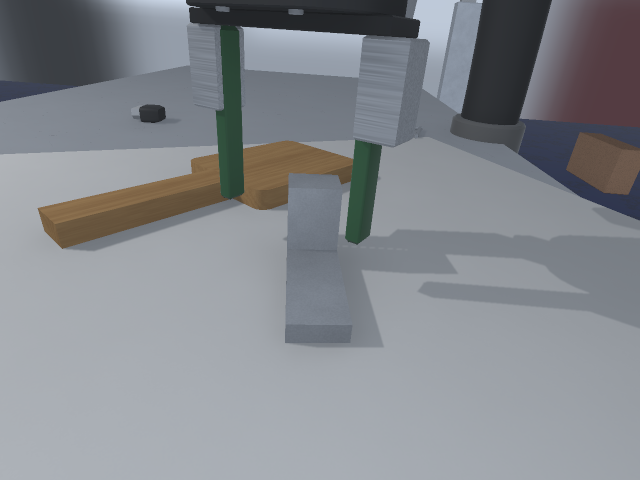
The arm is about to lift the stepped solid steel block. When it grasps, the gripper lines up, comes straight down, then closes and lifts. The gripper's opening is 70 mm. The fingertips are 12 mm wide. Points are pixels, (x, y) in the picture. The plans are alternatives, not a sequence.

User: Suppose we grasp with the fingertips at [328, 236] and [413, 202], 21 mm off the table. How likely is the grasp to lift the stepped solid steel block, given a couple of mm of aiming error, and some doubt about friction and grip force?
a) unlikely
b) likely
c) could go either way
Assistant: a

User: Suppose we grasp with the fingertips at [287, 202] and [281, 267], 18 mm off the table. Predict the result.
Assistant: It's held firmly, and lifts cleanly.

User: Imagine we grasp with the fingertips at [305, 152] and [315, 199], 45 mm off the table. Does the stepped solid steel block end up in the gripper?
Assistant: No

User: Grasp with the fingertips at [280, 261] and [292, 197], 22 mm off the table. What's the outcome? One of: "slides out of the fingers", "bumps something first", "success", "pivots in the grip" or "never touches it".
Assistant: success

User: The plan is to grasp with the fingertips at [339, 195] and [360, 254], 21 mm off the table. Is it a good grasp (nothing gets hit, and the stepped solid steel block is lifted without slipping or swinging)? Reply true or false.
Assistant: false

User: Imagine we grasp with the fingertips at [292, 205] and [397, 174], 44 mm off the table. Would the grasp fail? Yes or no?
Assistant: Yes

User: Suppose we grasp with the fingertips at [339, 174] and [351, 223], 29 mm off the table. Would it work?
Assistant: No

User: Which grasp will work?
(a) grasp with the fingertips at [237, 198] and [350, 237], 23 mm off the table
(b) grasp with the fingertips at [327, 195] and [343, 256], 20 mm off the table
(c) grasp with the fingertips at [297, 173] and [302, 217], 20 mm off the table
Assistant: (b)

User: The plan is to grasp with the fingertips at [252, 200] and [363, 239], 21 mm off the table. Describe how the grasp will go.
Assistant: It's held firmly, and lifts cleanly.

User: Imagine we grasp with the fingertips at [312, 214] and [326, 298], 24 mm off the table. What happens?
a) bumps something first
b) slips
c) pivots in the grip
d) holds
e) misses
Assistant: a
